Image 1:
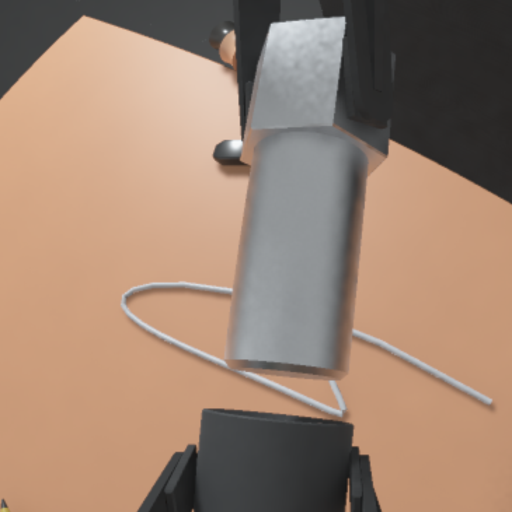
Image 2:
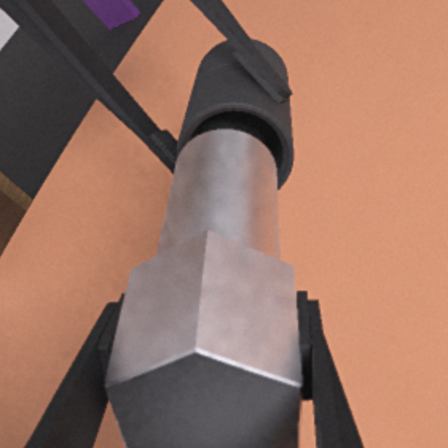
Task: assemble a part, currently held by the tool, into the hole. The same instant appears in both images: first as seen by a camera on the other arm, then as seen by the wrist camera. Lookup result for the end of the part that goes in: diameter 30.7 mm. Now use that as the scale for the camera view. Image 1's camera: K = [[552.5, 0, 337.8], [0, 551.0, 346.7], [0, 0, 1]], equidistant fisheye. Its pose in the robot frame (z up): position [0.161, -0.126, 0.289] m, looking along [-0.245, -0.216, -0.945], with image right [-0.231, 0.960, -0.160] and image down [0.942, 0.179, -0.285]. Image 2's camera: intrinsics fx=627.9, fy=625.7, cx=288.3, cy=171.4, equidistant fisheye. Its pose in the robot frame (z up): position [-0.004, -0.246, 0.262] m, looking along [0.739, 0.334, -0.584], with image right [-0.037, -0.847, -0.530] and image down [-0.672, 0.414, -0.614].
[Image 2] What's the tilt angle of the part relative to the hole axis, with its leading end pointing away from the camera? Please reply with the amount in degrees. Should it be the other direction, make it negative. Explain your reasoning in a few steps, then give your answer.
If it were straight, the part would be seen about 31° from end-on
It's seen about 31° from end-on
Its back end leans 31 - 31 = 0°
Answer: 0
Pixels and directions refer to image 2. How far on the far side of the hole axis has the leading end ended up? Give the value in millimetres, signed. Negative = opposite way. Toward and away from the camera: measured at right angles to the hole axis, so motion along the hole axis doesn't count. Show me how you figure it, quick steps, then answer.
Image 2: leading end at (226,171), hole at (234,157)
Image 1: leading end at (285,374), hole at (278,416)
Let g be the gap along the axis, d the offset away from image 2's camera, and s the offset to the right in image 2
s ≈ -2.2 mm
In image 2 it looks 4.6 mm out along the axis: 0.49 g + 0.87 d + 0.01 s = 4.6
In image 1 it looks 10.4 mm out along the axis: 1.0 g + 0.02 d + 0.04 s = 10.4
Solving: g = 10.5 mm, d = -0.6 mm
Answer: -0.6
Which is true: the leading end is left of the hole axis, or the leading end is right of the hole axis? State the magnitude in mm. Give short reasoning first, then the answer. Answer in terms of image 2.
Leading end at (226,171), hole at (234,157)
Gap along the axis ≈ 10.5 mm
Pushed straight in, it lands at (228,154)
Its miss has a component of 7.0 px left
Scale that way ≈ 3.14 px/mm
Offset = 7.0 / 3.14 = 2.2 mm
Answer: Left, 2.2 mm
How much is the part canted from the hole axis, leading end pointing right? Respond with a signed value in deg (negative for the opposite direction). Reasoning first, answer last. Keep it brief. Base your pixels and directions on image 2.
Leading end at (226,171)
50 mm back along its center line: (217,279)
If it were straight, that would be at (214,277)
The difference has a component of 2.6 px right
At about 4.21 px/mm, that's 2.6 / 4.21 = 0.6 mm
Its back end leans asin(0.6 / 50) = 1° that way, so its leading end points left
Answer: -1
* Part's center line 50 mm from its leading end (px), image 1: (307,183)
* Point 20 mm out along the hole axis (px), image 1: (286,336)
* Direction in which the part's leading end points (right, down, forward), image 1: [-0.10, 0.99, -0.11]
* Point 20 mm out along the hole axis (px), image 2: (231,190)
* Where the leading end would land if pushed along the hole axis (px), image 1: (280,417)
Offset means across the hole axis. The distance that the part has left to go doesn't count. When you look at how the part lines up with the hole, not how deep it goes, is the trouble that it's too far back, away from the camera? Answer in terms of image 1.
No
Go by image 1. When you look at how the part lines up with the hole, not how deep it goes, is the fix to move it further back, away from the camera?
Yes
